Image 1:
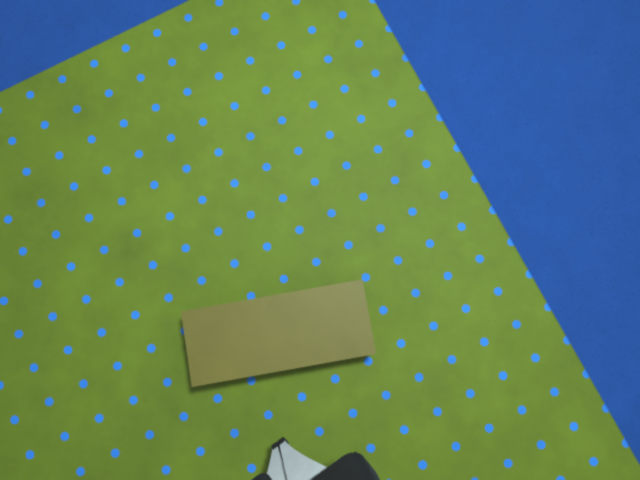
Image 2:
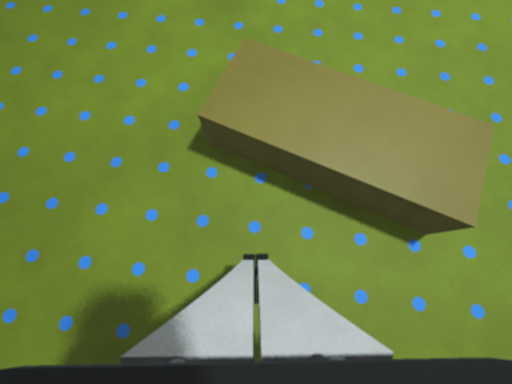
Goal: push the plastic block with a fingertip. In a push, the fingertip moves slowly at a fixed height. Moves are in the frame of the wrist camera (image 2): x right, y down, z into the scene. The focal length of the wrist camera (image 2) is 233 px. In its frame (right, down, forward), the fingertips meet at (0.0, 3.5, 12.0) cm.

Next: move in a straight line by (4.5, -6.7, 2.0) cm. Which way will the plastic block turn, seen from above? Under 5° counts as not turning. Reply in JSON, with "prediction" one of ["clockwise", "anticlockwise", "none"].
{"prediction": "none"}
